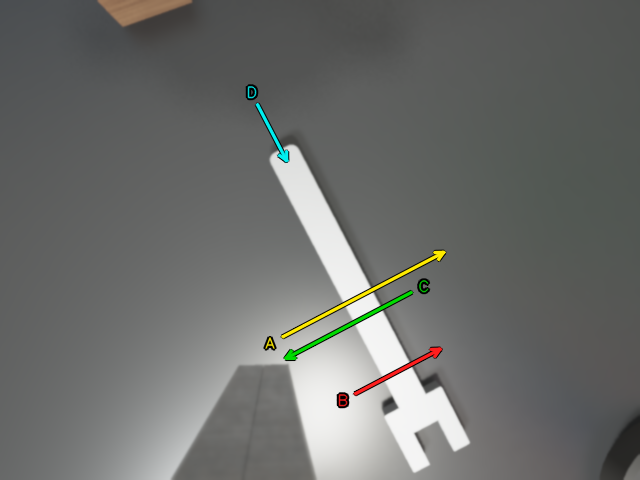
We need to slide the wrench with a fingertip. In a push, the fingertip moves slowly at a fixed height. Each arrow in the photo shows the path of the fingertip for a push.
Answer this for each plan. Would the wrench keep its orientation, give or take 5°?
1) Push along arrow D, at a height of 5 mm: Yes
